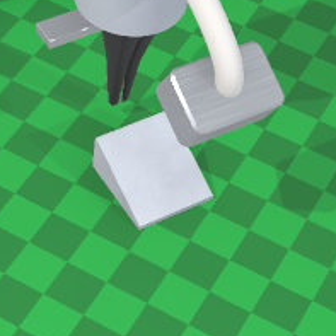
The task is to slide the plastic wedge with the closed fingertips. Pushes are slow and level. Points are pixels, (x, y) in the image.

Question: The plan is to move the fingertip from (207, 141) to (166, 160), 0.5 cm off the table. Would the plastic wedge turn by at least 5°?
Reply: No.

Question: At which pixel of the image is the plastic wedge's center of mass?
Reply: (147, 164)
